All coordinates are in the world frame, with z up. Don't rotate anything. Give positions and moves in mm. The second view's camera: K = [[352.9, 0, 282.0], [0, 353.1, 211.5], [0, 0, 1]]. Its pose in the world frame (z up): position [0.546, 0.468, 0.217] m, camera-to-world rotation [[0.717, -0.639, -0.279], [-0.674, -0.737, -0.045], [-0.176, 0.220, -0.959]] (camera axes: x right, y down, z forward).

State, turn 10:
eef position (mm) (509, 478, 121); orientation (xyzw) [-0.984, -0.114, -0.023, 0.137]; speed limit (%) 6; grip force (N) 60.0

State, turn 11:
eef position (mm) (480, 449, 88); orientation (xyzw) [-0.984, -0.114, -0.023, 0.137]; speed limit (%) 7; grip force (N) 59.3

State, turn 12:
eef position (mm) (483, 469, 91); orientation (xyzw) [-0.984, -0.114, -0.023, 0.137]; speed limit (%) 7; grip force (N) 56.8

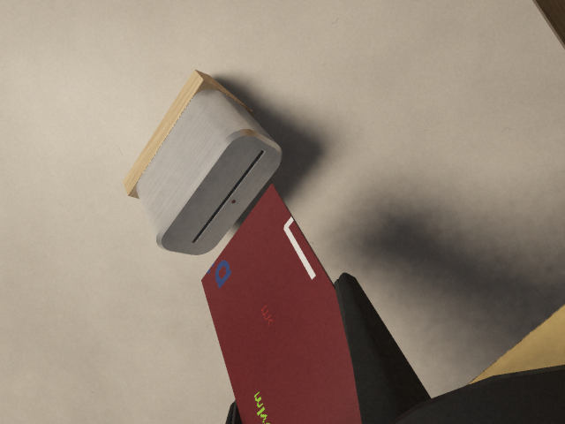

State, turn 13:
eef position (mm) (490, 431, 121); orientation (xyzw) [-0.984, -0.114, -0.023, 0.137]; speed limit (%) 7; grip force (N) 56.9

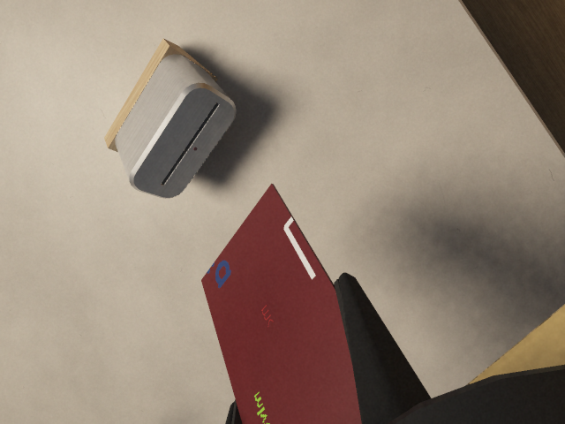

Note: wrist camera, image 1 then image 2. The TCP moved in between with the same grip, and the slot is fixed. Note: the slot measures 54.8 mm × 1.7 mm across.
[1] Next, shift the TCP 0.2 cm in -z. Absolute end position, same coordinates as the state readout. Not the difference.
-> (490, 431, 119)
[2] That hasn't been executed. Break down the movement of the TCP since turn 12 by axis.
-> (7, -38, 30)
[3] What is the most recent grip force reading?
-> 56.9 N
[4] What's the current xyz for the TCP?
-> (490, 431, 121)
